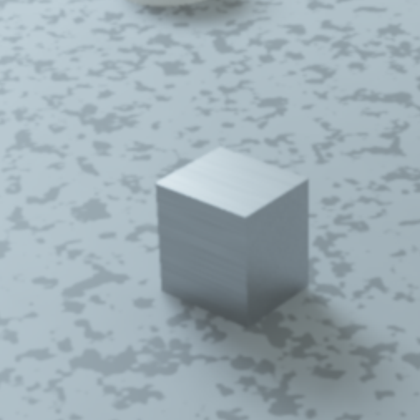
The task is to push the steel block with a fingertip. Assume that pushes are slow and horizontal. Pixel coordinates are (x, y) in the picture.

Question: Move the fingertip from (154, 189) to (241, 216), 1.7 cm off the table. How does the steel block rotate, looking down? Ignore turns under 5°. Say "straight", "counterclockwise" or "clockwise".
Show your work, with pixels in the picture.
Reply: In the picture, it goes mostly right.
The center of mass is at (233, 235). Projected to the push's height, it's at (233, 243).
The push's line passes above the center of mass.
Pushing right, above the center of mass, turns it clockwise.
Answer: clockwise
